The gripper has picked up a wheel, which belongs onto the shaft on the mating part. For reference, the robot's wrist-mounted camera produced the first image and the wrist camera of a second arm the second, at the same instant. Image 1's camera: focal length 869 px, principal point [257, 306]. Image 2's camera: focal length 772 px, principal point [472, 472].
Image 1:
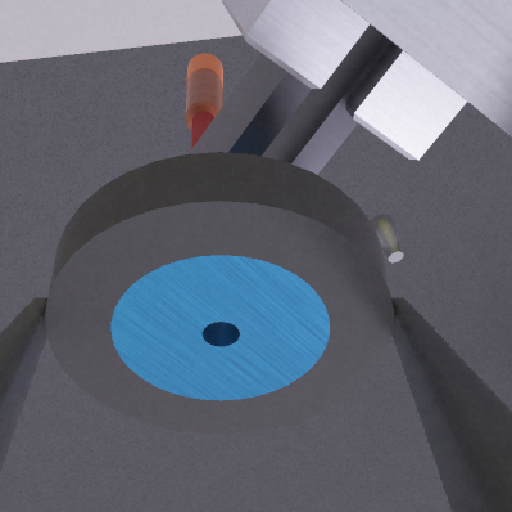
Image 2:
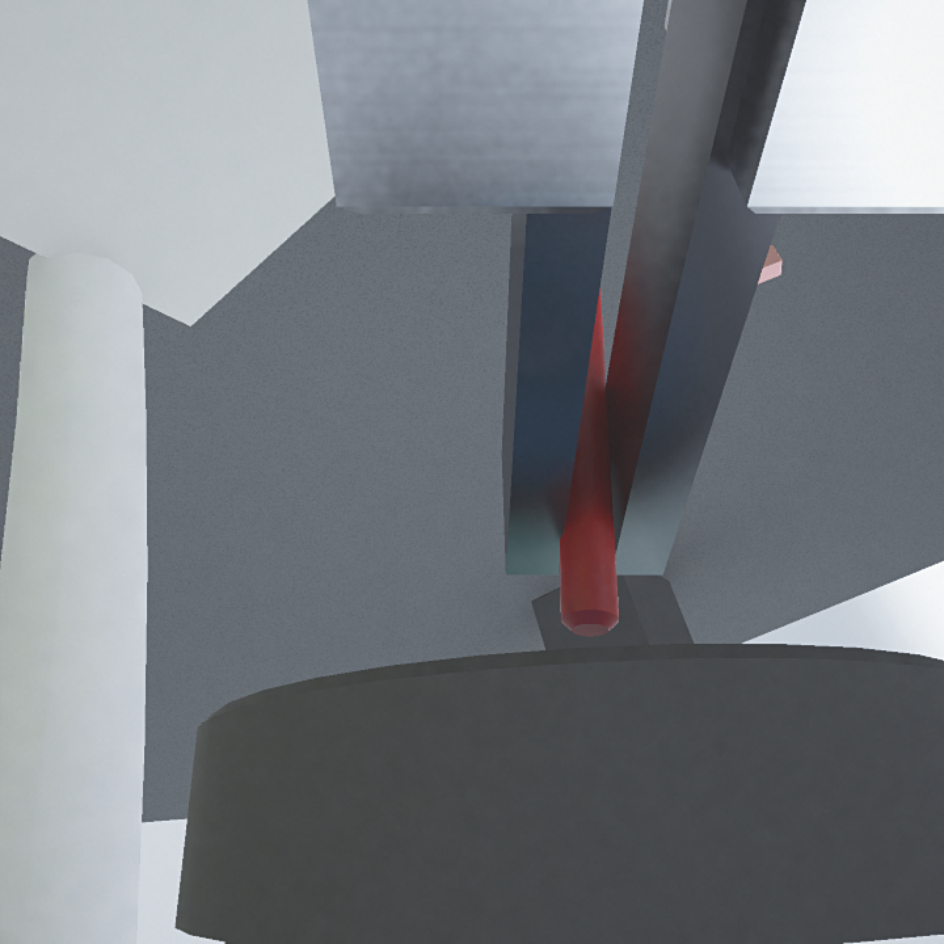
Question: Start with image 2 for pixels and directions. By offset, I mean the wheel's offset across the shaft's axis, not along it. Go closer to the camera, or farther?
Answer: Farther.

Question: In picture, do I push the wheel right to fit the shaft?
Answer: Yes

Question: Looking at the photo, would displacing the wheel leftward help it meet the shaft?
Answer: No

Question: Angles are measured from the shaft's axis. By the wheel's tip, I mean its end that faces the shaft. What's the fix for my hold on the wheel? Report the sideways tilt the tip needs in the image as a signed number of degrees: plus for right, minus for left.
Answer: 4°

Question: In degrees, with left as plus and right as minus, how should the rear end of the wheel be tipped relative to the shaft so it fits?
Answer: +4°

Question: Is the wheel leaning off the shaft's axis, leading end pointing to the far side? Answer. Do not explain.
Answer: No

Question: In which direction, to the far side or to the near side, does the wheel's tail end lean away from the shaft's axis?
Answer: Far side
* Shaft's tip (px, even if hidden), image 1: [198, 288]
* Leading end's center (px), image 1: [221, 281]
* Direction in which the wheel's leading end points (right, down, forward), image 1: [-0.03, -0.73, 0.68]
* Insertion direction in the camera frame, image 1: [-0.03, -0.64, 0.77]
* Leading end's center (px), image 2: [576, 722]
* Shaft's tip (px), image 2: [590, 630]
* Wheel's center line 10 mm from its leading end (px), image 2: [590, 877]
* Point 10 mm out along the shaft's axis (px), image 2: [594, 744]
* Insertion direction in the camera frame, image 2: [0.04, -0.86, 0.51]
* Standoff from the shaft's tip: 11 mm
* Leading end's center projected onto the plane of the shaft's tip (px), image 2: [573, 585]
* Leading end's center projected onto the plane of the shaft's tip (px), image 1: [220, 242]

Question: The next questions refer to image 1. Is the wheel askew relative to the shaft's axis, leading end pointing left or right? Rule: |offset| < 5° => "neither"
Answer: neither
